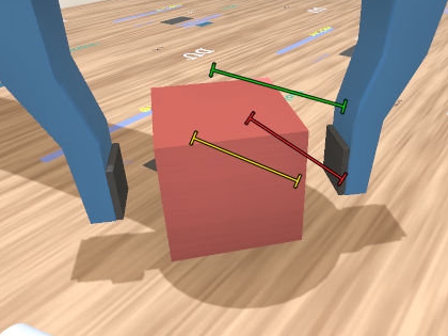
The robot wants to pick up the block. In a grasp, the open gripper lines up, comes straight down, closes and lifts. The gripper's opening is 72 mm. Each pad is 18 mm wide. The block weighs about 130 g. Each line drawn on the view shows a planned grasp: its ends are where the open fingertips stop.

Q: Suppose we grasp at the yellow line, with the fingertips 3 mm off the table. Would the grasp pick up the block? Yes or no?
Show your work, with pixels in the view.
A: Open fingertips: (193, 138) and (297, 181)
Way in: clear.
The fingers overlap it by 47 mm from their tips.
They only catch its edge, so the first finger pushes it aside.
Answer: No
